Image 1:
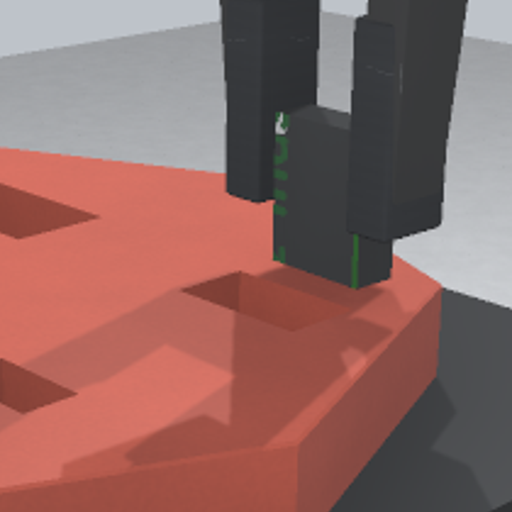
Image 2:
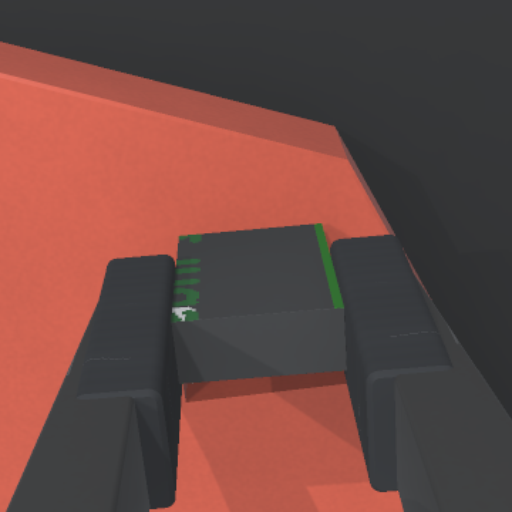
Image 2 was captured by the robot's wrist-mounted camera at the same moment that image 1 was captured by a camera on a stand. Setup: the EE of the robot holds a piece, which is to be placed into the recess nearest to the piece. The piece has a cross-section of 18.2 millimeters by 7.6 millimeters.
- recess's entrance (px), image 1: [264, 299]
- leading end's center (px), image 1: [330, 269]
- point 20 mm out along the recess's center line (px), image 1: [267, 170]
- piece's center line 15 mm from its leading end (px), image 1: [334, 175]
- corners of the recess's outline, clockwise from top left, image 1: [178, 290], [239, 270], [354, 309], [292, 332]
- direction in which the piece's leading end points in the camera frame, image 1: [0.01, 0.93, 0.37]
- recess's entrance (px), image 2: [265, 350]
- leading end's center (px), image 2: [252, 256]
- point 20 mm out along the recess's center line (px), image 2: [273, 434]
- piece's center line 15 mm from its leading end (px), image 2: [256, 309]
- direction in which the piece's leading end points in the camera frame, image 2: [0.01, -0.40, 0.91]
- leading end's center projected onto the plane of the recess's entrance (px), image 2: [252, 252]
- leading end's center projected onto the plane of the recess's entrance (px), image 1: [330, 277]
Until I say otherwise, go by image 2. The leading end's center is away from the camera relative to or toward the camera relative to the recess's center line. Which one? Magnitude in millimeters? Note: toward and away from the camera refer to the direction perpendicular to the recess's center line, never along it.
14.6 mm toward
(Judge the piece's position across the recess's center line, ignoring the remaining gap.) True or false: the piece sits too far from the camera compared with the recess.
False
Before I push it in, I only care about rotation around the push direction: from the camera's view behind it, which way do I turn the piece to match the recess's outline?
Counterclockwise
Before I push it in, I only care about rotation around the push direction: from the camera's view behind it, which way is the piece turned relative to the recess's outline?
Clockwise
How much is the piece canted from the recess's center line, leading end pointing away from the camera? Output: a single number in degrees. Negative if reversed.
0
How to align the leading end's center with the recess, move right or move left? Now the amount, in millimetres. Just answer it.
0.6 mm right
